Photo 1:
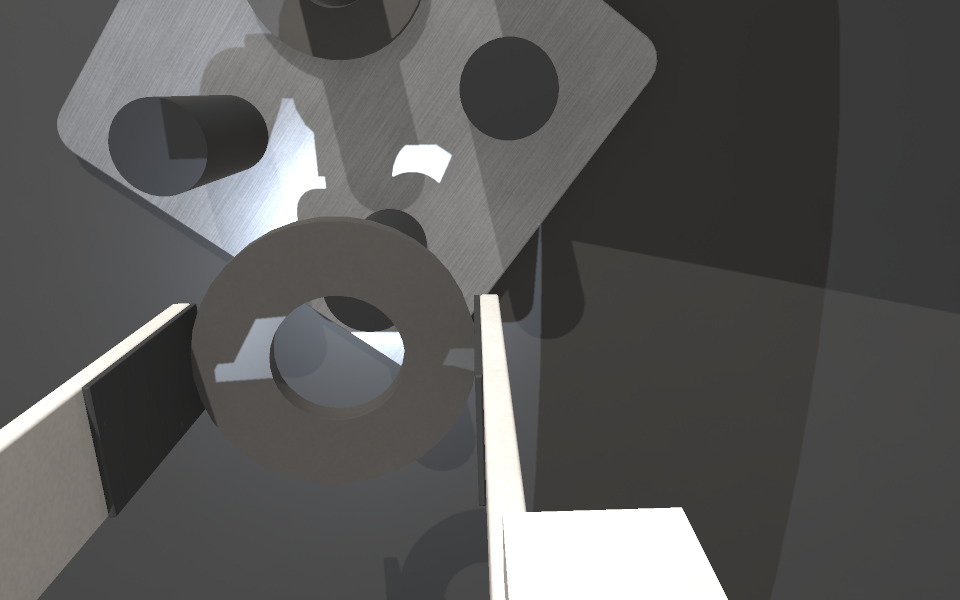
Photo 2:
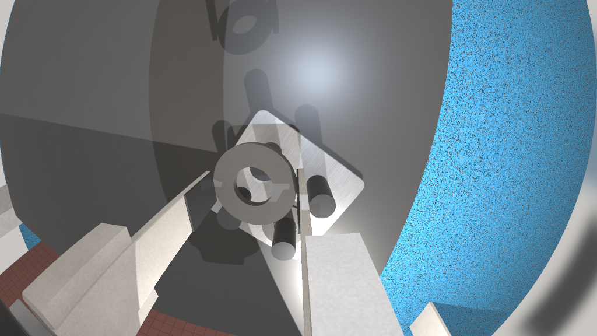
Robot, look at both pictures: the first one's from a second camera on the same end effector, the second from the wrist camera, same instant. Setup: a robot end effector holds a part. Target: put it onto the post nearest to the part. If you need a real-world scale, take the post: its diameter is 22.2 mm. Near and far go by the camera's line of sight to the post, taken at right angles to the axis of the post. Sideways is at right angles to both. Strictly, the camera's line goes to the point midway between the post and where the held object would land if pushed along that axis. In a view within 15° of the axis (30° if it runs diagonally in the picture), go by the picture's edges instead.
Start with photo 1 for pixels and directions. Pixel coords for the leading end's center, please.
(339, 349)
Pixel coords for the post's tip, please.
(368, 288)
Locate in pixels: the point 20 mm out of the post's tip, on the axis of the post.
(355, 315)
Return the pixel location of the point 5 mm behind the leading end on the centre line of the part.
(338, 359)
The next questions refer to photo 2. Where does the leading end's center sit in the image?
(255, 184)
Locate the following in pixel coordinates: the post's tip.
(263, 167)
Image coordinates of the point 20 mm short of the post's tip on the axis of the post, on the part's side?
(259, 176)
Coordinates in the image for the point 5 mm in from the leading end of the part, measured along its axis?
(252, 187)
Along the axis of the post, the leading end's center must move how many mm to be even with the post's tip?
37.6 mm
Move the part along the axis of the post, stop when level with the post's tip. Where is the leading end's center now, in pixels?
(263, 166)
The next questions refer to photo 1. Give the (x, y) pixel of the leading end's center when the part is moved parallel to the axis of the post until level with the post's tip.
(368, 292)
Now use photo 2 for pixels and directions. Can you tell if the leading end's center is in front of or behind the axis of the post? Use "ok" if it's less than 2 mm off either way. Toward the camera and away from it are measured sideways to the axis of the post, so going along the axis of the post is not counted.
ok
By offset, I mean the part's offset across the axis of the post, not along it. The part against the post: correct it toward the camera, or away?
away
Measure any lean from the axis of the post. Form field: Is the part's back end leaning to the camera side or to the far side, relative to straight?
The back end leans 3° to the far side.
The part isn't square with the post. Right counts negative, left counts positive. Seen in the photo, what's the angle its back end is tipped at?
6°
